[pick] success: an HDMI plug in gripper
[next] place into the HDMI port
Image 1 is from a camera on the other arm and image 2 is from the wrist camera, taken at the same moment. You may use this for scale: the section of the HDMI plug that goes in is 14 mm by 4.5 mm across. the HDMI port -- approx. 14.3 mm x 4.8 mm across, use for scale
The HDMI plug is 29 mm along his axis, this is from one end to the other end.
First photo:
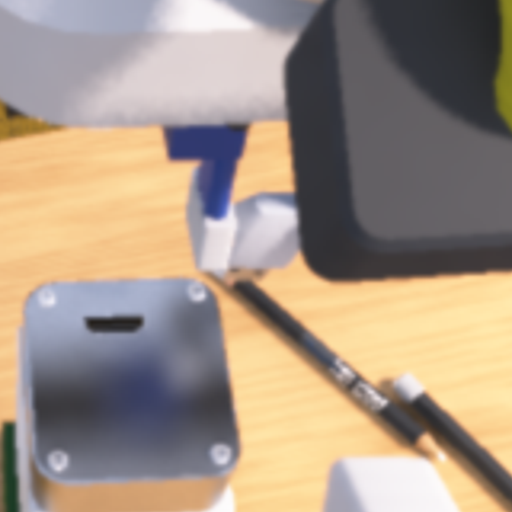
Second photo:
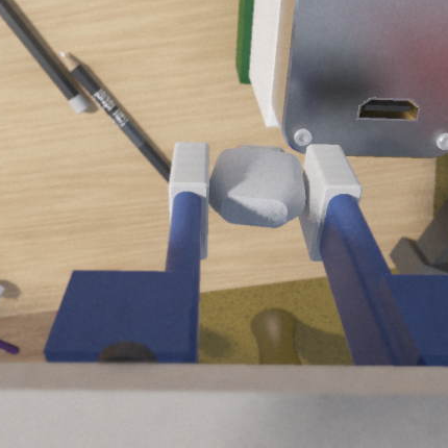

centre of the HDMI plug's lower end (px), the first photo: [239, 272]
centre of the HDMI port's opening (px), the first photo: [114, 324]
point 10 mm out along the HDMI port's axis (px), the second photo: [407, 124]
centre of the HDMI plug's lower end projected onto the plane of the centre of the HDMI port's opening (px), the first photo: [237, 278]
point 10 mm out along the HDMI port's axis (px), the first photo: [117, 300]
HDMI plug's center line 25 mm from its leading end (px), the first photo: [275, 213]
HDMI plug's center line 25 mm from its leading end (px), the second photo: [254, 201]
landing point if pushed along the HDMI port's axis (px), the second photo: [258, 149]
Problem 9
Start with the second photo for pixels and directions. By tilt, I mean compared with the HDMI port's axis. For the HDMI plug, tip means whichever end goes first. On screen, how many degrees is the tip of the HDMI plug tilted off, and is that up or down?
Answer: 3°, down
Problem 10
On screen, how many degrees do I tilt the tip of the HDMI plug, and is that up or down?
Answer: 3°, up
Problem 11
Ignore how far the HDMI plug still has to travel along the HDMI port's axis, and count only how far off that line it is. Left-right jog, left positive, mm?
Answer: -32 mm
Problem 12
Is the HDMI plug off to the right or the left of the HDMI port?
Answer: It's off to the left.
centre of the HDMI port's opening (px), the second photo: [389, 109]
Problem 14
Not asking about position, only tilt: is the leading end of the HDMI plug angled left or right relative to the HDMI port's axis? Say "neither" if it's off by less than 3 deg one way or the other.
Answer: right
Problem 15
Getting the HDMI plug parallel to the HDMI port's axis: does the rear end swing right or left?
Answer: right
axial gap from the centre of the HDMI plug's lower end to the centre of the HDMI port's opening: 2 mm
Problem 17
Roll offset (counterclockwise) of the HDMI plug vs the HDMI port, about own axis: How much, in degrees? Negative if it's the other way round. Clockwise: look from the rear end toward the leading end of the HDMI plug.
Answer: 1
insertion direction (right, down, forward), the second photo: [-0.01, -0.39, 0.92]
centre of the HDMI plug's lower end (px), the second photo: [259, 153]
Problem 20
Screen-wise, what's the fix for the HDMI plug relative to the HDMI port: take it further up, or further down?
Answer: Take it further up on the screen.
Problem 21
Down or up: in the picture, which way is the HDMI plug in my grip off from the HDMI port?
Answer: down
